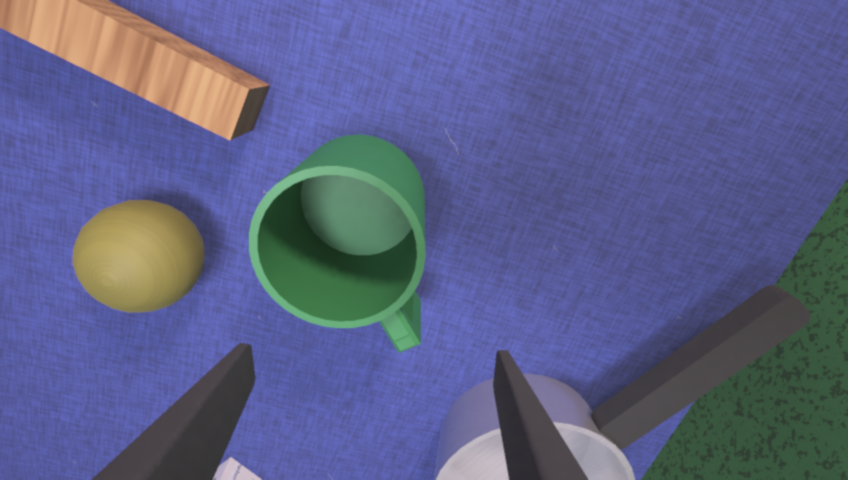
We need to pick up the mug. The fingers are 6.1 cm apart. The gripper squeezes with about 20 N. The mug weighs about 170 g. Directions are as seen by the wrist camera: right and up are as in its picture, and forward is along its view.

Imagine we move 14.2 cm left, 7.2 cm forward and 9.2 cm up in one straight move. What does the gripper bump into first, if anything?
Nothing

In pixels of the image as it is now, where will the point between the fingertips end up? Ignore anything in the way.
(45, 93)

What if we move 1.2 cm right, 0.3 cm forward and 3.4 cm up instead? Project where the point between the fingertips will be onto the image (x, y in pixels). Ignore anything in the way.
(421, 229)

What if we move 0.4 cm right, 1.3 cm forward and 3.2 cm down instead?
(393, 464)
